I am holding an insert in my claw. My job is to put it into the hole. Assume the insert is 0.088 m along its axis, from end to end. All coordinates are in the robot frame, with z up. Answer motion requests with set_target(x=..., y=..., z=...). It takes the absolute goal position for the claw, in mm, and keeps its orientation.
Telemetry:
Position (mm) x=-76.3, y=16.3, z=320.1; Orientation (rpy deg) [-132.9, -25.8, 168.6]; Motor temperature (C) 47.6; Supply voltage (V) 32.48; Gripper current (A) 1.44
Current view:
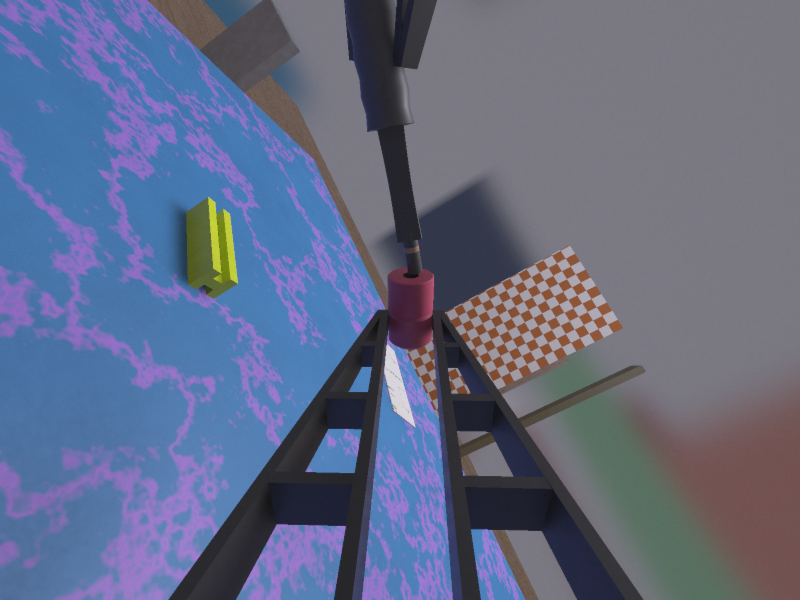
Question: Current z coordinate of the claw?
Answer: 320.1
